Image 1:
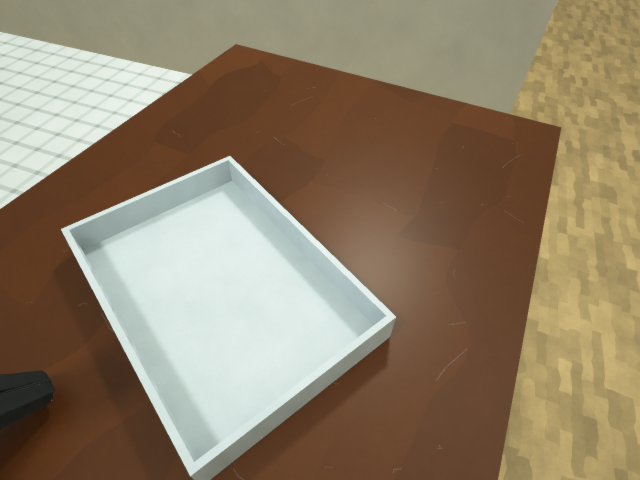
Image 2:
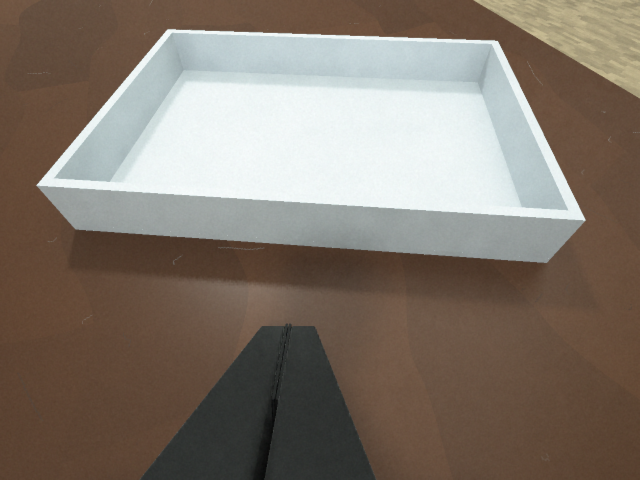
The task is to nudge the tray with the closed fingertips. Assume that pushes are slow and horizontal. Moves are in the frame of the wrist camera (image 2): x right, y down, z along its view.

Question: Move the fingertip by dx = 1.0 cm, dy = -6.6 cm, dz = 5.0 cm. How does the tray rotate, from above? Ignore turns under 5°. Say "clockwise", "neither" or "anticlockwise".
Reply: neither
